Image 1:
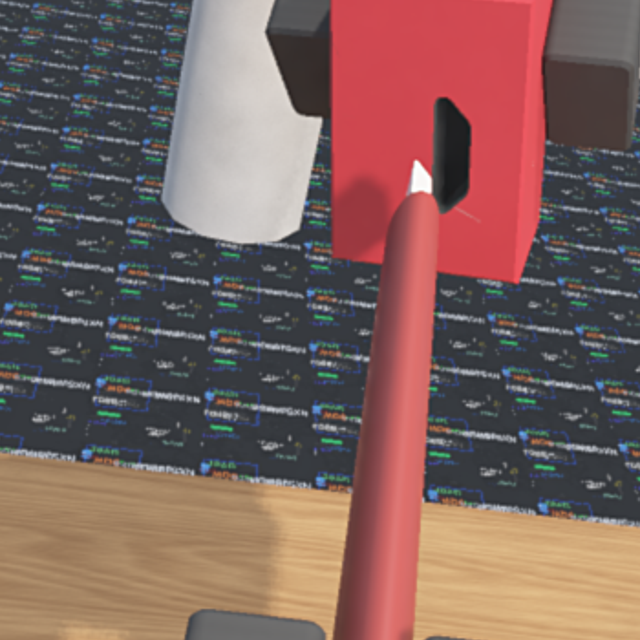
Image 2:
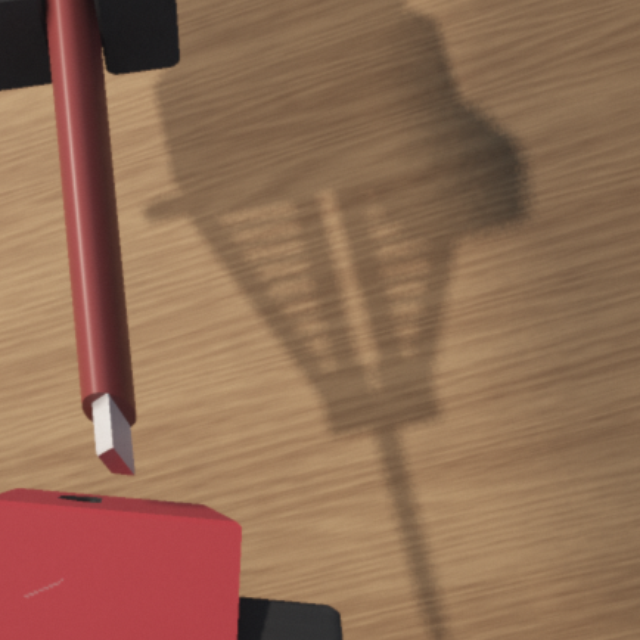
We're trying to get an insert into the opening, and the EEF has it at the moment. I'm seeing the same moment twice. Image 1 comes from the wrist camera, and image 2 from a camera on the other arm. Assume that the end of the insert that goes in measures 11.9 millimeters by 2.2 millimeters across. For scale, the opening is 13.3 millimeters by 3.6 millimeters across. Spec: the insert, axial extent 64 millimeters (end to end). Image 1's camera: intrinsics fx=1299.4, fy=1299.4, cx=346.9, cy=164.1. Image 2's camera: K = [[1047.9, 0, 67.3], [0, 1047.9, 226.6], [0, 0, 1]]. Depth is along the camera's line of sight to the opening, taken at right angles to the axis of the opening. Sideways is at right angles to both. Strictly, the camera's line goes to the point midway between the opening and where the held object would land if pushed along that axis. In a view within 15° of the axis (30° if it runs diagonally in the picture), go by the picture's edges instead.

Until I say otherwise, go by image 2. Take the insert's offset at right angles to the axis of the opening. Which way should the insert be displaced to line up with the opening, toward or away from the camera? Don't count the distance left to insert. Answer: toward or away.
toward

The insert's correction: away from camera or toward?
Toward the camera.

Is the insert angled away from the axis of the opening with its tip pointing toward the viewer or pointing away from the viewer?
toward

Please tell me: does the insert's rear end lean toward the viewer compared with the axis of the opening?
no

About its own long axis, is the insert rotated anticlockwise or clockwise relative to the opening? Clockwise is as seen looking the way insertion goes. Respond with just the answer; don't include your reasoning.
clockwise

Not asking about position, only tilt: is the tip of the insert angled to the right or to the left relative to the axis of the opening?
right

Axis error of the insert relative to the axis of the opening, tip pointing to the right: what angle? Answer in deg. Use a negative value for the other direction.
9
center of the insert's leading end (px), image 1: [414, 201]
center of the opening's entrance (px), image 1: [451, 157]
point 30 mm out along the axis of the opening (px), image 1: [379, 299]
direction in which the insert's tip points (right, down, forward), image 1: [0.11, -0.66, 0.75]
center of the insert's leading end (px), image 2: [114, 463]
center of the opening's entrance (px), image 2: [80, 498]
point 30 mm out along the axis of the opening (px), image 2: [104, 200]
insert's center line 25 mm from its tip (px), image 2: [94, 246]
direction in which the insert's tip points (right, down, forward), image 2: [0.07, 0.88, -0.47]
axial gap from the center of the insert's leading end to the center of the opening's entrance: 4 mm
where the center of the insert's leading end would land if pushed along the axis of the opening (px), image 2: [111, 499]
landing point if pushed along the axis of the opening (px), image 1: [422, 186]

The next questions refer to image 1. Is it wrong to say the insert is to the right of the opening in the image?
Yes

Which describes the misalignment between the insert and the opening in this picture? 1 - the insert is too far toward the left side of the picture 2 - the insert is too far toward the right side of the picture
1
